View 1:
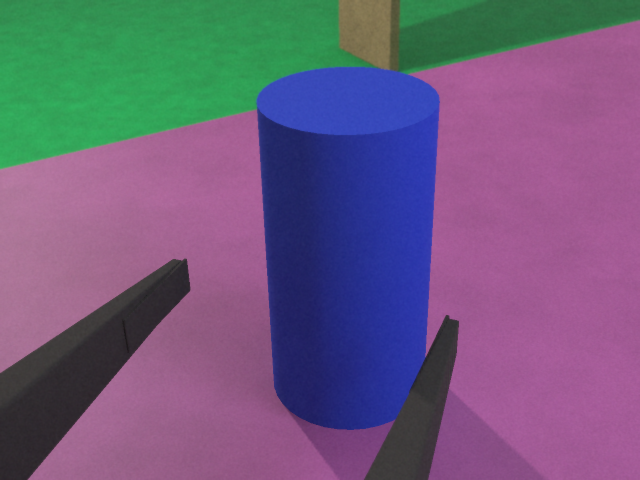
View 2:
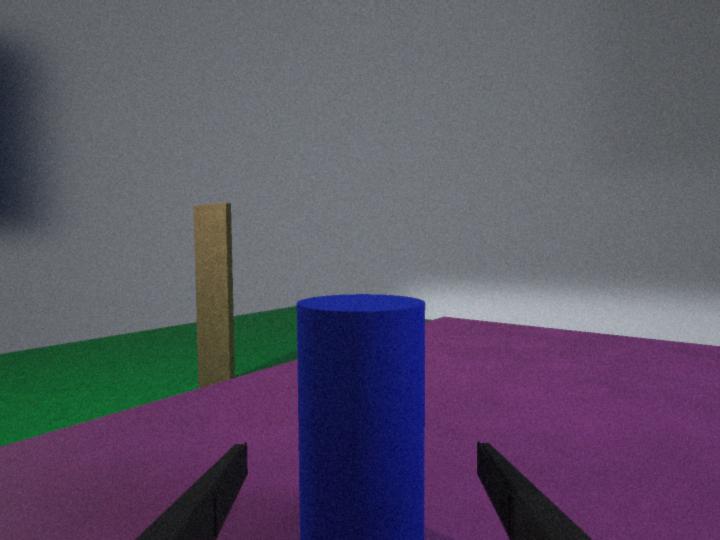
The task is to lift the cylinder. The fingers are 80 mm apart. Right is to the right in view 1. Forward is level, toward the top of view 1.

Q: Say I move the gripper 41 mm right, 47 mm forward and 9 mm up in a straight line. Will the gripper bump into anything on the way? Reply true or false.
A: true
